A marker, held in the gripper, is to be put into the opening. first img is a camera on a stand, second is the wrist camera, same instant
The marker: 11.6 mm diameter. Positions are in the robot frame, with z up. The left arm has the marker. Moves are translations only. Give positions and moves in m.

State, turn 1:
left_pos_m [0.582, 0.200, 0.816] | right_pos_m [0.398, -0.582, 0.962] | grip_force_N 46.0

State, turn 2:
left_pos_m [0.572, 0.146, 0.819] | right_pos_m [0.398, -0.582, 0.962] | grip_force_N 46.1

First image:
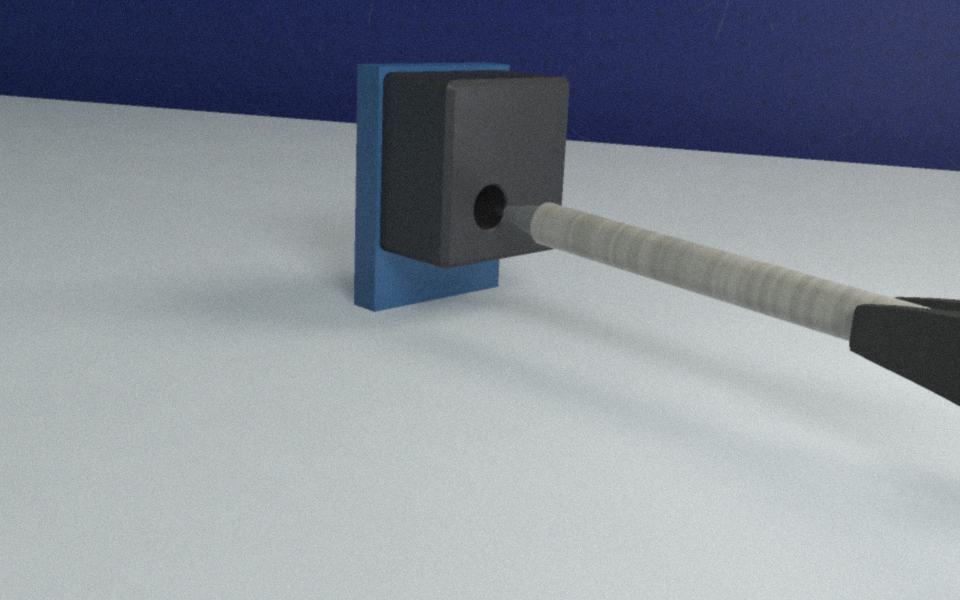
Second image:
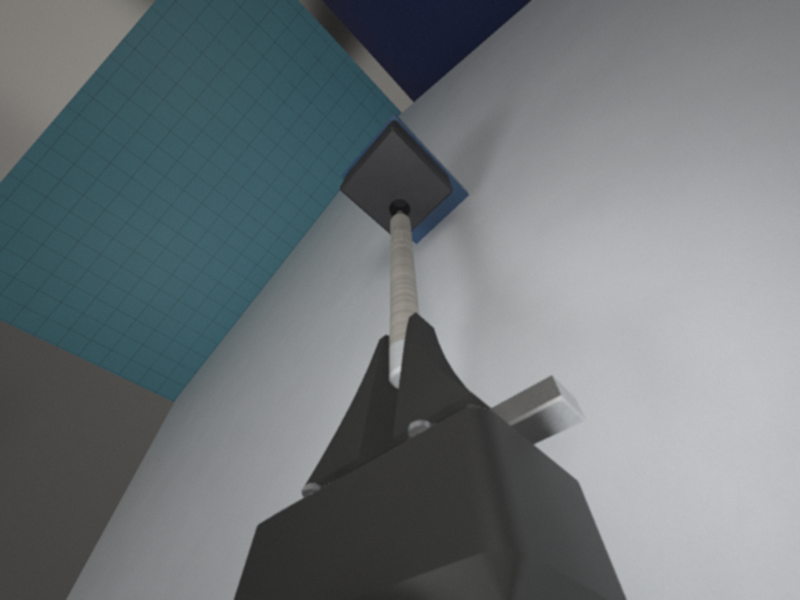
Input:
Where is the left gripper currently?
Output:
[0.572, 0.146, 0.819]
